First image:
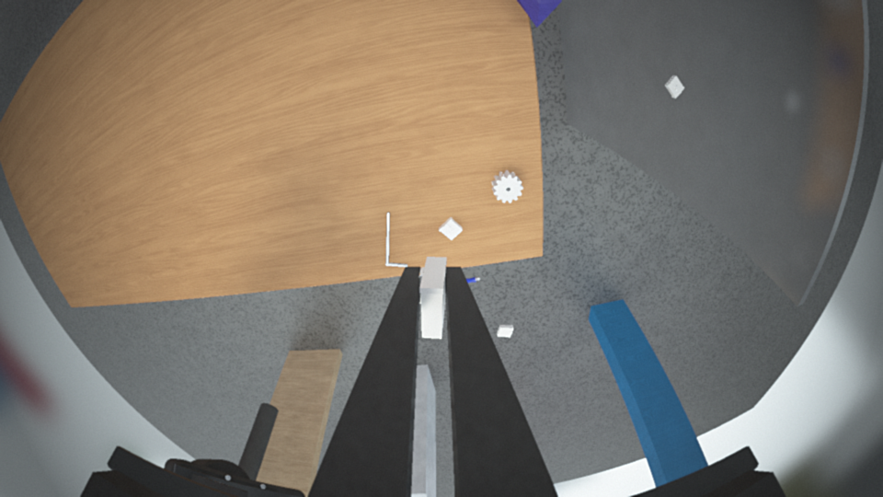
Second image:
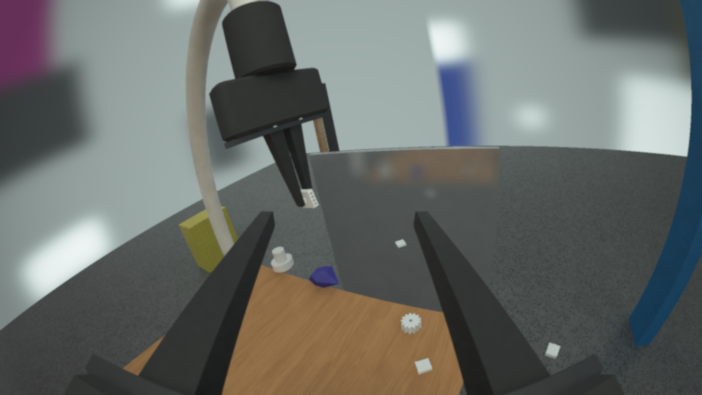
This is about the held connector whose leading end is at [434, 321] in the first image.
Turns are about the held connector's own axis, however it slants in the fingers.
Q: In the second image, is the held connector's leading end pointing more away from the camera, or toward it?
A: toward
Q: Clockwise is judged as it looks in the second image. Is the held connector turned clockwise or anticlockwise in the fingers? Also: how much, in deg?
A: anticlockwise, 5 degrees
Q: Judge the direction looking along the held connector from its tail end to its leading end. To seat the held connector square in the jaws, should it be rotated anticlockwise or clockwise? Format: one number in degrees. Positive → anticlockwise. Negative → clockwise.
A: +5
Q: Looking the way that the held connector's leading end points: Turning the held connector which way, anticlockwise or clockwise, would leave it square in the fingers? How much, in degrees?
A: anticlockwise, 5 degrees
